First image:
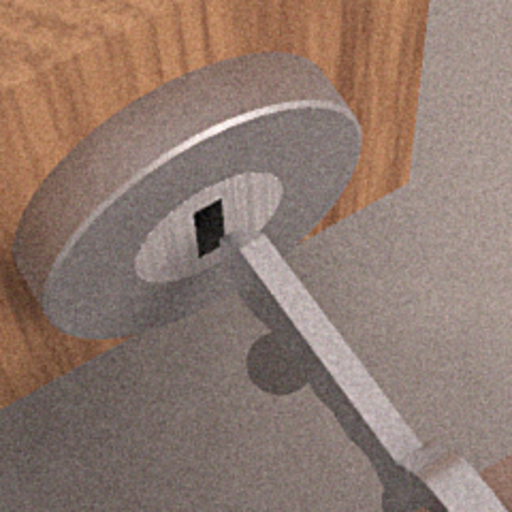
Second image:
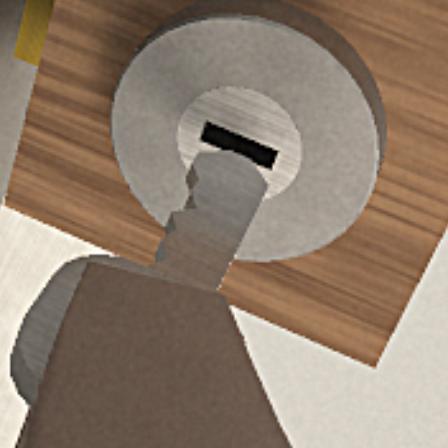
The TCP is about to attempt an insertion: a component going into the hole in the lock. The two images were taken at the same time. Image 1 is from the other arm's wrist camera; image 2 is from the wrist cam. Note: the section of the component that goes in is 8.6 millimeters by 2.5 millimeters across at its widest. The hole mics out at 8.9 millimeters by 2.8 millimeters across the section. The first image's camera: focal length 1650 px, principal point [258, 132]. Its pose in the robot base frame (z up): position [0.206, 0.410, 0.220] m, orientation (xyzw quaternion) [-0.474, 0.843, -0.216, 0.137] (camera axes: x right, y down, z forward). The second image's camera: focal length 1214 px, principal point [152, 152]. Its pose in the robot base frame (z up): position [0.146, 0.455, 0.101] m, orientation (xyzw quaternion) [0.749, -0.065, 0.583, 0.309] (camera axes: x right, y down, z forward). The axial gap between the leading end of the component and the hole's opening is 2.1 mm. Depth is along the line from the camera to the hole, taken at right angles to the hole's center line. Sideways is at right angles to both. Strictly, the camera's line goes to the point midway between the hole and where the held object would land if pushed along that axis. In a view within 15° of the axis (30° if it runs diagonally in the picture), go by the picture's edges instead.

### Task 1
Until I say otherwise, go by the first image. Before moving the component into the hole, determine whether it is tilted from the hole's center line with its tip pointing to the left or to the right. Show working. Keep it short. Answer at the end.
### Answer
Tip at [231, 238]
20 mm back along its center line: [368, 424]
If it were straight, that would be at [358, 430]
The difference has a component of 11.8 px to the right
At about 12.47 px/mm, that's 11.8 / 12.47 = 0.9 mm
Its tail end leans asin(0.9 / 20) = 3° that way, so its tip points to the left
Final answer: left

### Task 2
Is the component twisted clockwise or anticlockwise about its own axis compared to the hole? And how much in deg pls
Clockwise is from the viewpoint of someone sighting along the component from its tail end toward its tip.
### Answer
clockwise, 3°

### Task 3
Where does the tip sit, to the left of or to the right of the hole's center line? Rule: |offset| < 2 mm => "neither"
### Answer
neither

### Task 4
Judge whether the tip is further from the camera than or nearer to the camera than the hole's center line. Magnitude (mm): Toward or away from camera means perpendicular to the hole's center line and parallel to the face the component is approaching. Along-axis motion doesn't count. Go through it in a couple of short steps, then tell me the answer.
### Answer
The first image: tip at [231, 238], hole at [209, 228]
The second image: tip at [237, 163], hole at [238, 145]
Let g be the gap along the axis, d the offset away from the first image's camera, and s the offset to the right in the first image
s ≈ 1.1 mm
In the first image it looks 1.7 mm out along the axis: 0.91 g + 0.41 d = 1.7
In the second image it looks 0.8 mm across the axis (right is positive): -0.94 d + 0.33 s = 0.8
Solving: g = 2.1 mm, d = -0.5 mm
Final answer: nearer, 0.5 mm
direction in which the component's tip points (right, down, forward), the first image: [-0.56, -0.72, 0.41]
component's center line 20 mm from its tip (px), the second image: [181, 264]
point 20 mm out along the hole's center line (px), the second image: [188, 235]
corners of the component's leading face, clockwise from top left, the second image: [230, 150], [251, 160], [243, 176], [223, 166]
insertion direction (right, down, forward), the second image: [0.31, -0.46, 0.83]
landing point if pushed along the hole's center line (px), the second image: [242, 154]
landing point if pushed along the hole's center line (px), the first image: [219, 219]
